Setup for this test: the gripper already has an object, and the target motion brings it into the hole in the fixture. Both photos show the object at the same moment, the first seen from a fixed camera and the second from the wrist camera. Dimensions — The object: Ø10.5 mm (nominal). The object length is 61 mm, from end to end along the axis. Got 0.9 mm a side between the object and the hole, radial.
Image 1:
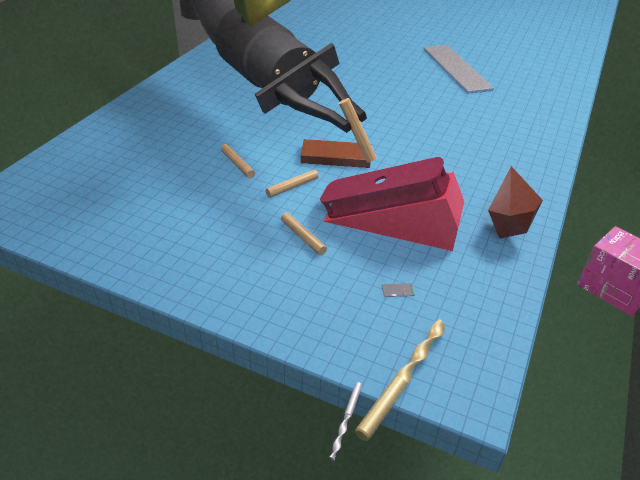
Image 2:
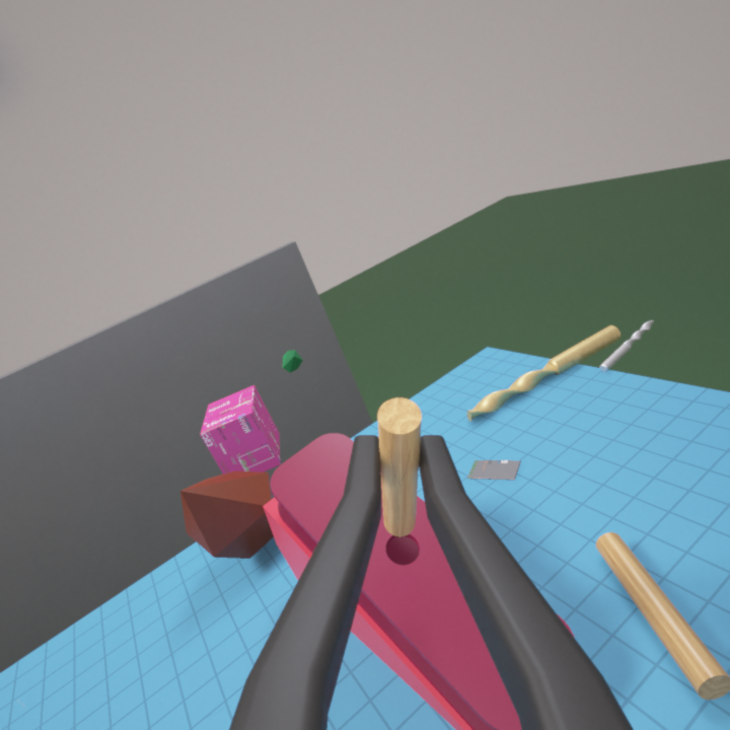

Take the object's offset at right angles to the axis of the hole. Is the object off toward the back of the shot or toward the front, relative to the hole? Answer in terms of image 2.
Toward the front
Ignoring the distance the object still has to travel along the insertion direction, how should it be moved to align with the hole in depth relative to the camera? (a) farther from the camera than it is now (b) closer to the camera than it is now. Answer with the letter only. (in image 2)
a
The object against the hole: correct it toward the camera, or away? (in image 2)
away
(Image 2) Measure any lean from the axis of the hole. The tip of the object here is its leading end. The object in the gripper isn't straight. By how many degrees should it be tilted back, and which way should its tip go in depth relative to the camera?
5°, tip toward the camera
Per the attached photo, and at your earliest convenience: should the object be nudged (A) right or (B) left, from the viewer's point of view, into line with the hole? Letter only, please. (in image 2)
A
